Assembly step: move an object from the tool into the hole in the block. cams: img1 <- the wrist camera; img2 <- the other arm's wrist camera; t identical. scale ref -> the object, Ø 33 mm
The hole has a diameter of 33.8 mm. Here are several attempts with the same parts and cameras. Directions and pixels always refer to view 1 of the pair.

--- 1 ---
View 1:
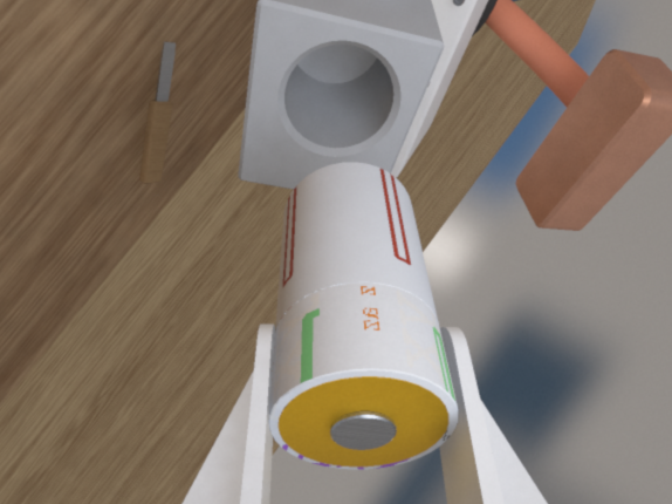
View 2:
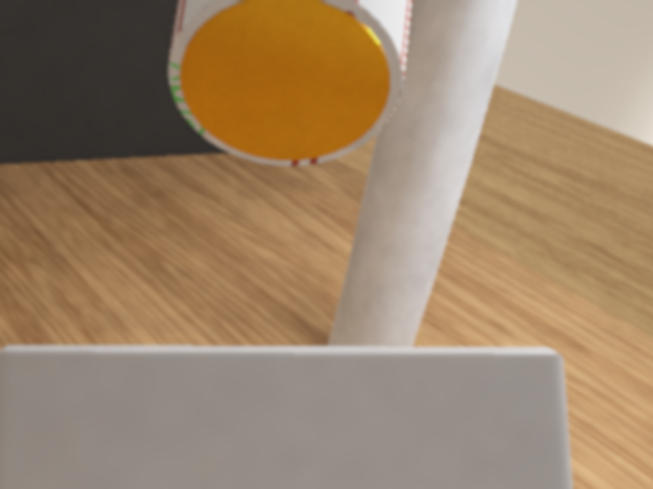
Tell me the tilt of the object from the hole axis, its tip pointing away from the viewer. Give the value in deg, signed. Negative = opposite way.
+8
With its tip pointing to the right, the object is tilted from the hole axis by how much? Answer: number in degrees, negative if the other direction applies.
-1
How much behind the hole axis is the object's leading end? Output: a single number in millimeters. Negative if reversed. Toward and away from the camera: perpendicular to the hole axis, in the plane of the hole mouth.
+3
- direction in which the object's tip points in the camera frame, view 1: [0.00, -0.74, 0.67]
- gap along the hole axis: 48 mm

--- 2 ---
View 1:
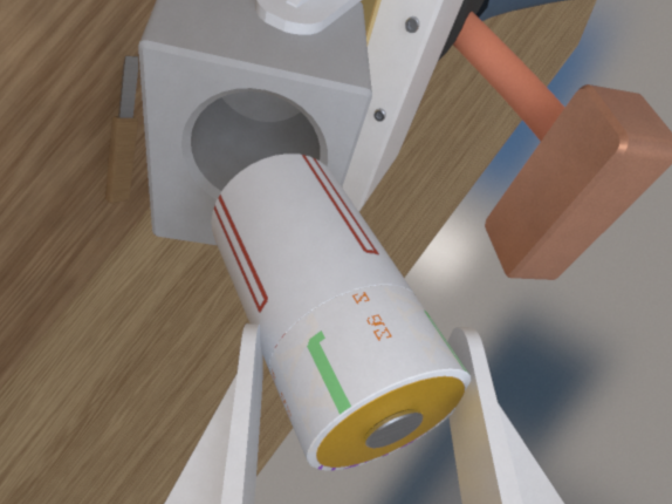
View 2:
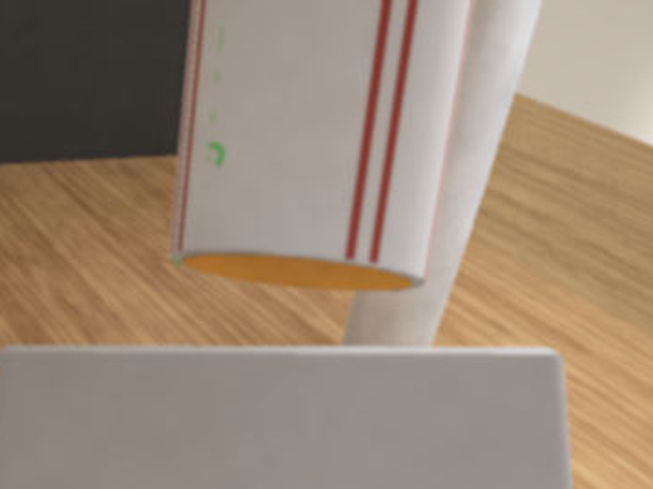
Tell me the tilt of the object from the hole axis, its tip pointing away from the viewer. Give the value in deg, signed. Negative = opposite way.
+5
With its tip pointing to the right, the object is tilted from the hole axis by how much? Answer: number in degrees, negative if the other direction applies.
-22
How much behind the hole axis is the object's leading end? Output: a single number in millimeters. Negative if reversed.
+2
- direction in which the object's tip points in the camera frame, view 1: [-0.38, -0.76, 0.53]
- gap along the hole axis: 17 mm
